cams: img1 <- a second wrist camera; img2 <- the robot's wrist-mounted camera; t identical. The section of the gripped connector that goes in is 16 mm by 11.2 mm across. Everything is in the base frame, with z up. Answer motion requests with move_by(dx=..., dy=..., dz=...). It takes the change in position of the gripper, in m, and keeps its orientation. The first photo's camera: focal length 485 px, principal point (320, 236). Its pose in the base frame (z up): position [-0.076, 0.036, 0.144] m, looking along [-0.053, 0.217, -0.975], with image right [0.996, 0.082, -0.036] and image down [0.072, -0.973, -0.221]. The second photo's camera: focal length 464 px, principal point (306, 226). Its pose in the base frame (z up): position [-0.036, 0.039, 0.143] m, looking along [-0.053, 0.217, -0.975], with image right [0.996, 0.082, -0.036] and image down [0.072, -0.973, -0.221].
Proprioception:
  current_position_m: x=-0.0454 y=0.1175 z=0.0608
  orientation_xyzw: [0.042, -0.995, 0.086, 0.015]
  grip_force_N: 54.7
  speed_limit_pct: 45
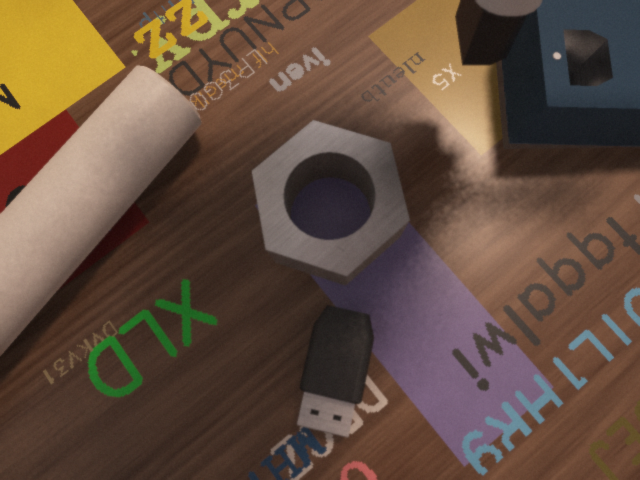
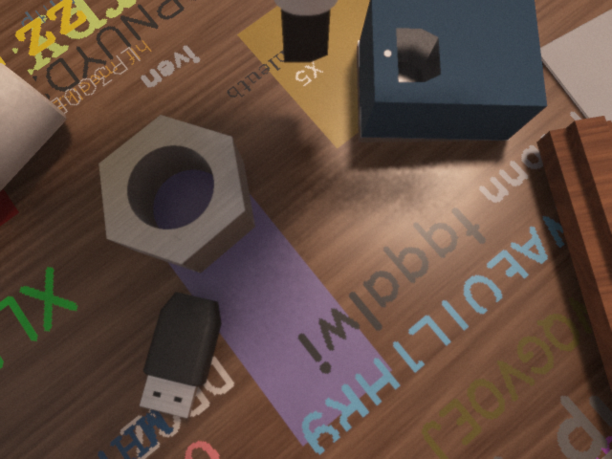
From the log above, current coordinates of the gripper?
x=-0.0454 y=0.1175 z=0.0608
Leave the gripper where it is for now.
move_by(dx=0.0000, dy=0.0000, dz=0.0000)
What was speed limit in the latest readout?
45%
